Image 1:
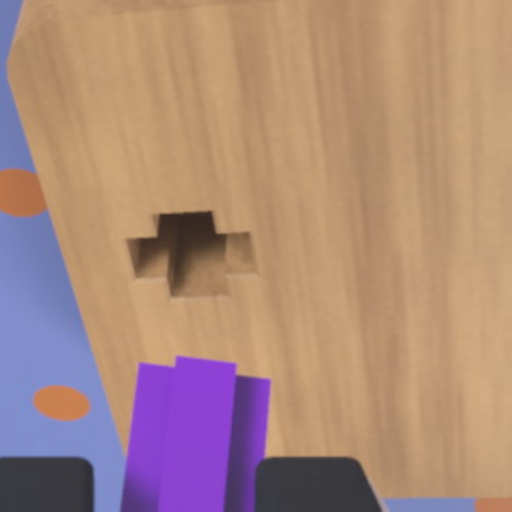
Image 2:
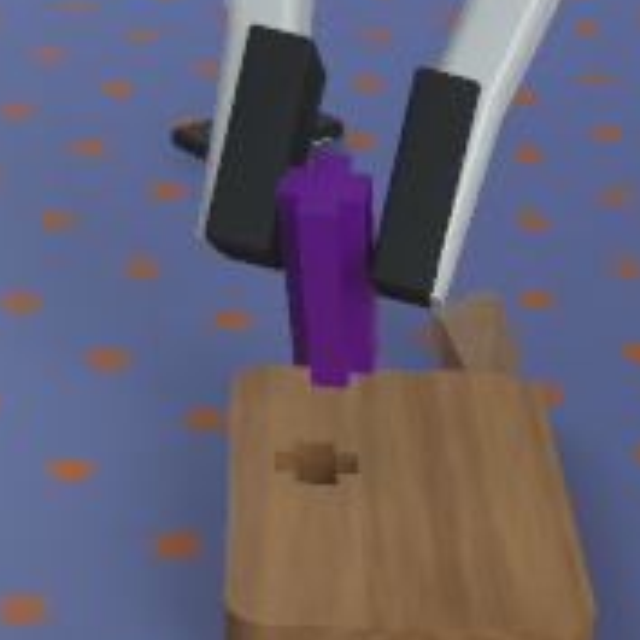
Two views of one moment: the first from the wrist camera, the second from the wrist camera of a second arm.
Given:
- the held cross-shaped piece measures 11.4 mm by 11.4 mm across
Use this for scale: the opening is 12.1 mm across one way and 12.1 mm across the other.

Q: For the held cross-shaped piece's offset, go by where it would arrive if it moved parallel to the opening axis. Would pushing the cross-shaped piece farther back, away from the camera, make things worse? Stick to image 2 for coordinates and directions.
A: Yes

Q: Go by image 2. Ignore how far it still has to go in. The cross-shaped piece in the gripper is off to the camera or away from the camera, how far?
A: Away from the camera, 1.7 mm.

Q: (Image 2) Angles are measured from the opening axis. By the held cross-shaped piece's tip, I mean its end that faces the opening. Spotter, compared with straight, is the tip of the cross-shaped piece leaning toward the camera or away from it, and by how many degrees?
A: Away from the camera, 20°

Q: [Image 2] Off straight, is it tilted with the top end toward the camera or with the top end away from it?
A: Top toward

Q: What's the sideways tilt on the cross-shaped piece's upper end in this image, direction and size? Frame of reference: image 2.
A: Left, 5°

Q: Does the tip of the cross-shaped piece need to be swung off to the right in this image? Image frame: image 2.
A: No.

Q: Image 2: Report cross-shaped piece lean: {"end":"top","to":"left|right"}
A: {"end":"top","to":"left"}

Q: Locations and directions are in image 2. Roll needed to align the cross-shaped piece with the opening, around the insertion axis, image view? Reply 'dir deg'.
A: ccw 12

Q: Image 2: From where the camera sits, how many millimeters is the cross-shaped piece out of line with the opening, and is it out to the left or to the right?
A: 2.3 mm, to the right
